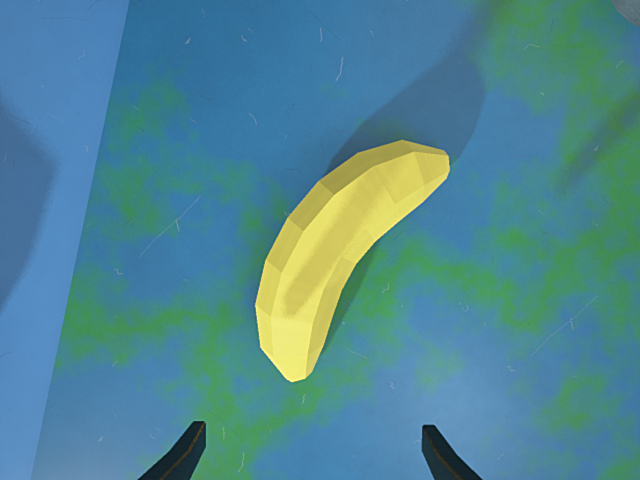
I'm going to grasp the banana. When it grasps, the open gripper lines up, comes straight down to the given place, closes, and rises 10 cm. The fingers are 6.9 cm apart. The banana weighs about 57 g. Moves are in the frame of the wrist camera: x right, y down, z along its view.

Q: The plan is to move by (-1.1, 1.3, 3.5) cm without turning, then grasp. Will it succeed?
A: No

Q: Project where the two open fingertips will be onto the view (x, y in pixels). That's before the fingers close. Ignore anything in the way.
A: (203, 424) and (373, 426)

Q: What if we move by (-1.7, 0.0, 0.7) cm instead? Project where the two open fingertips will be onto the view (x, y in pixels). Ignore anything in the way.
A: (160, 424) and (365, 427)

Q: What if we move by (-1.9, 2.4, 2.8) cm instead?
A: (178, 461) and (355, 464)

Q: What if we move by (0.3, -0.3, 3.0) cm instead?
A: (236, 390) and (411, 393)

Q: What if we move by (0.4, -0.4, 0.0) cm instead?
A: (218, 423) and (434, 426)

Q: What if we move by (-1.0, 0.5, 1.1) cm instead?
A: (184, 434) and (383, 437)
